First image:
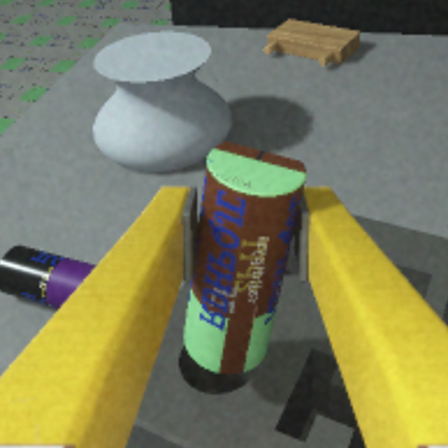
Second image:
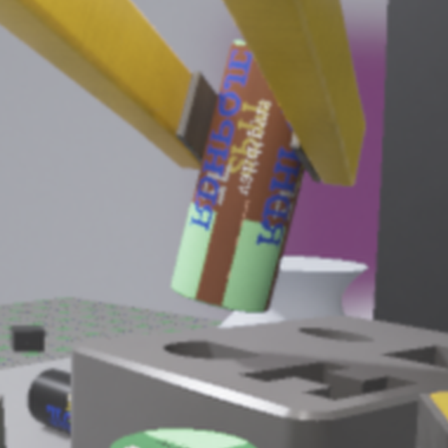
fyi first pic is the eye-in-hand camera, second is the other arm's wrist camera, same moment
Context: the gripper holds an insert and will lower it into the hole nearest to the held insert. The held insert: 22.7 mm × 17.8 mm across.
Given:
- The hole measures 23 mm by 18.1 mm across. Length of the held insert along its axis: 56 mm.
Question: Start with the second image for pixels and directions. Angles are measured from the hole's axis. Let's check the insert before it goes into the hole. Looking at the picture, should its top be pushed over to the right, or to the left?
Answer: Left
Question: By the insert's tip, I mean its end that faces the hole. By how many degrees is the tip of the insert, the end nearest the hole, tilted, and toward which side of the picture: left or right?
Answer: 11.4° to the left
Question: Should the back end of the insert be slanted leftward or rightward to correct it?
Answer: It should be slanted leftward.
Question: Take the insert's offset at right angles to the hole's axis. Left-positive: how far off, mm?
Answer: -1 mm
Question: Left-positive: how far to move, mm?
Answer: 1 mm
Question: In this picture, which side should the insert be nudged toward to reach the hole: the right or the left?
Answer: It should be nudged toward the left.
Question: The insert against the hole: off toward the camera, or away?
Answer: toward the camera
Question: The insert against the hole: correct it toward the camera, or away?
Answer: away
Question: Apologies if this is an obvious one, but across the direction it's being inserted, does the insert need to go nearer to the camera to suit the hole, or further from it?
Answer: further
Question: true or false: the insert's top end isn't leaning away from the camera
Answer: true
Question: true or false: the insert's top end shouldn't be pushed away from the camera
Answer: false
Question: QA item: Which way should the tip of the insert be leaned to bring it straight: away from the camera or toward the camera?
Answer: The tip should be leaned 2.4° toward the camera.
